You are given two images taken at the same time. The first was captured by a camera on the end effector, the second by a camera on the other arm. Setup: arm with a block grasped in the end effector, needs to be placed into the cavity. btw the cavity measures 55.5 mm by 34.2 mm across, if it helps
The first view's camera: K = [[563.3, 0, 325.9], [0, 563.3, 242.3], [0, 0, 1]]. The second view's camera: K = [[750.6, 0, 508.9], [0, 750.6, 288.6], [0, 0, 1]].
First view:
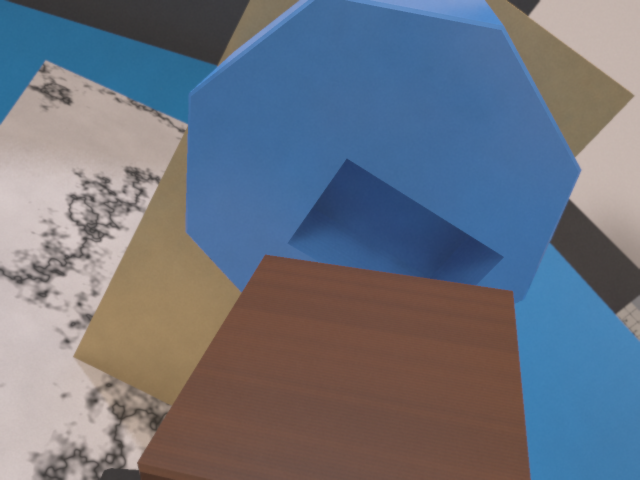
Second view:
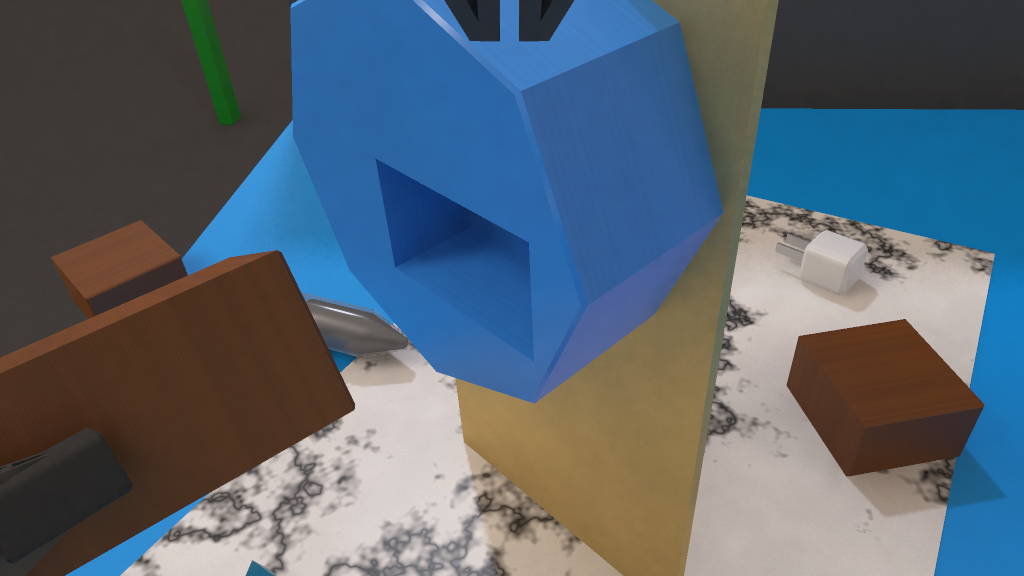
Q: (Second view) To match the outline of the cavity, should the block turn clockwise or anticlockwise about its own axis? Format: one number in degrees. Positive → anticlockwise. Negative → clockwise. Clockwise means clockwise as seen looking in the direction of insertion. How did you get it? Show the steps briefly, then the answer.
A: Across its leading end, its midline runs from [254, 255] to [319, 386]
Matched to the cavity, that would run from [266, 264] to [306, 373]
So it's rolled about 30° anticlockwise
Answer: -30

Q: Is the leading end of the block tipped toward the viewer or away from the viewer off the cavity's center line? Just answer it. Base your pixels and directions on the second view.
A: Toward

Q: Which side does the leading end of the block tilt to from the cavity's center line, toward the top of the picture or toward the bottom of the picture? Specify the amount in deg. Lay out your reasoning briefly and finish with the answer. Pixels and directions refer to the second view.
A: Leading end at [287, 322]
50 mm back along its center line: [44, 442]
If it were straight, that would be at [46, 451]
The difference has a component of 9.7 px toward the top of the picture
At about 5.42 px/mm, that's 9.7 / 5.42 = 1.8 mm
Its tail end leans asin(1.8 / 50) = 2° that way, so its leading end points toward the bottom of the picture
Answer: Down, 2°

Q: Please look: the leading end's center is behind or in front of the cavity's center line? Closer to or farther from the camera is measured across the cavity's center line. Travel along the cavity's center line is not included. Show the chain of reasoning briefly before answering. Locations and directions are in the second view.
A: The second view: leading end at [287, 322], cavity at [452, 256]
The first view: leading end at [379, 329], cavity at [393, 250]
Let g be the gap along the axis, d the offset away from the second view's camera, and s the offset downward in the second view
s ≈ -4.9 mm
In the second view it looks 38.2 mm out along the axis: 0.88 g + 0.48 d + 0.01 s = 38.2
In the first view it looks -2.7 mm across the axis (right is positive): -0.99 d + 0.11 s = -2.7
Solving: g = 42.3 mm, d = 2.2 mm
Answer: Behind
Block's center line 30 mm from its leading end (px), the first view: [356, 427]
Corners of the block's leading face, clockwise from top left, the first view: [269, 256], [508, 291], [483, 398], [272, 360]
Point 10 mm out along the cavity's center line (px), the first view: [392, 268]
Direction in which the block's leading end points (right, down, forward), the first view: [0.22, -0.50, 0.84]
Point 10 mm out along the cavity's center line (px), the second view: [419, 274]
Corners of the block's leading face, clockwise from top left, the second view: [234, 258], [281, 252], [355, 404], [291, 373]
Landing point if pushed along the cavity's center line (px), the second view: [438, 241]
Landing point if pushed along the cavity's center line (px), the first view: [384, 236]
